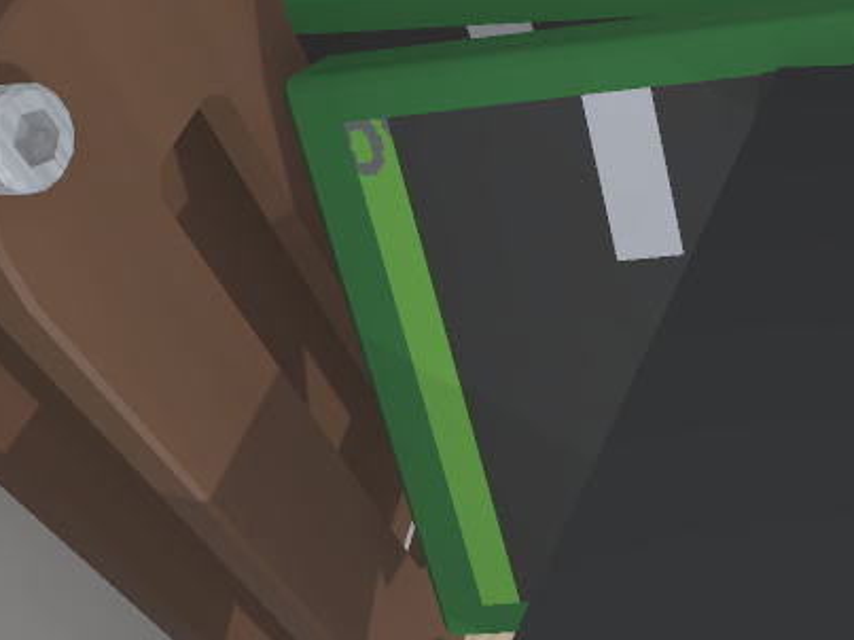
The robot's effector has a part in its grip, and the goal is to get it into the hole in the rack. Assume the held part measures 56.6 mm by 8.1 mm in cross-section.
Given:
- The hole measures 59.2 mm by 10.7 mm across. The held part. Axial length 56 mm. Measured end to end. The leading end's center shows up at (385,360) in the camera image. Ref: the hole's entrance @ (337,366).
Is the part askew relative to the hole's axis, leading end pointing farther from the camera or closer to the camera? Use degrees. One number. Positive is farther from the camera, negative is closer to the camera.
4
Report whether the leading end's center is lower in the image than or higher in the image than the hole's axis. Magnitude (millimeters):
0.4 mm higher
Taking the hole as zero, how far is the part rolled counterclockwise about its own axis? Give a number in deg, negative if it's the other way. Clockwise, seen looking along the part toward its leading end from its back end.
-24
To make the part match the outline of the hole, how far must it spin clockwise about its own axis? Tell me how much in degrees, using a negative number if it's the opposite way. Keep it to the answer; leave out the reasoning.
-24
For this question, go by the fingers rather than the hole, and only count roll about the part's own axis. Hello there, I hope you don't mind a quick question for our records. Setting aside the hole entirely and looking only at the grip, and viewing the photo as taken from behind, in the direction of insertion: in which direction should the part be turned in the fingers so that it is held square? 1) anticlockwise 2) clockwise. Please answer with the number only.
1
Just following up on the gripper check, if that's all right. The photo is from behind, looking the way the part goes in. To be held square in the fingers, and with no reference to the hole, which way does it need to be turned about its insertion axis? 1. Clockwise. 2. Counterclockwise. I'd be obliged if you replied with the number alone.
2
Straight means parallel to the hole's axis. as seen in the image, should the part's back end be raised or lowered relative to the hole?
it should be lowered.
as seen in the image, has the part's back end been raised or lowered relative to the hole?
it's been raised.
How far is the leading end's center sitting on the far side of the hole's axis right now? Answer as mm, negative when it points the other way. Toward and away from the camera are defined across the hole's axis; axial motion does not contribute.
2.5
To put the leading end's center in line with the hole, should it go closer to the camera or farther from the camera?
Closer
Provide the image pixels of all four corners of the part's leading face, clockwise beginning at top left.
(281,89), (320,67), (469,579), (444,626)
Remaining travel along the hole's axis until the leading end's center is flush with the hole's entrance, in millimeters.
3.2 mm
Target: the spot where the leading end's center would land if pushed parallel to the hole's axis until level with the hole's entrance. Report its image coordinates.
(352,361)
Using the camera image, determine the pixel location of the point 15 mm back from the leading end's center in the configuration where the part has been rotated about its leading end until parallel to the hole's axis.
(546,354)
